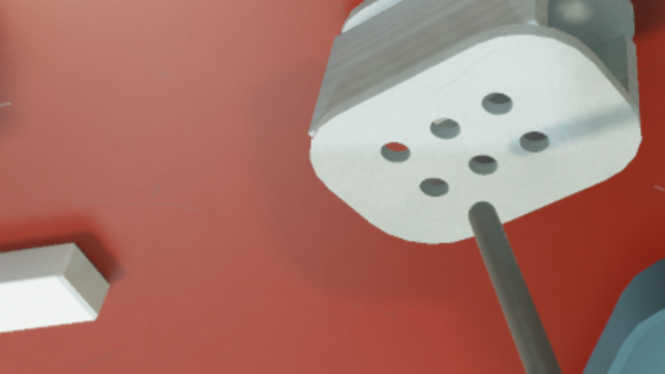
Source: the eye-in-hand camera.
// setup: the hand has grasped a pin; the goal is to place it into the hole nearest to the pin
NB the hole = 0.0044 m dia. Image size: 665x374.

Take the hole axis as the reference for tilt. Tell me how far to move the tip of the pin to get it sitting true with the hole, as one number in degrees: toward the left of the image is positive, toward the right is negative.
-21°
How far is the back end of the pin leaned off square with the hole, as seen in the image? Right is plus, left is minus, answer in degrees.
21°
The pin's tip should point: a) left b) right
b
